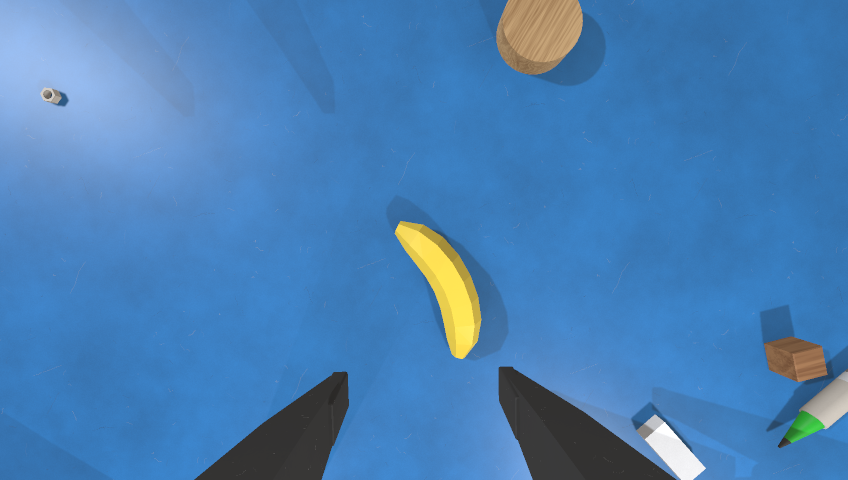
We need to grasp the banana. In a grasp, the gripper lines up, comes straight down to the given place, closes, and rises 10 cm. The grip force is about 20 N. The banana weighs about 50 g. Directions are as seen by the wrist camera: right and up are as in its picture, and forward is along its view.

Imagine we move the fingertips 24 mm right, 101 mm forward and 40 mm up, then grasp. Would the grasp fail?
No

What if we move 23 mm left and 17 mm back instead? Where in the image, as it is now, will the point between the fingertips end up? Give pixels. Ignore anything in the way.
(369, 403)

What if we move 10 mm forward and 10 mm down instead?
(423, 398)

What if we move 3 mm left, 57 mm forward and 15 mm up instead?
(419, 326)

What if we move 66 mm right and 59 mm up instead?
(561, 264)
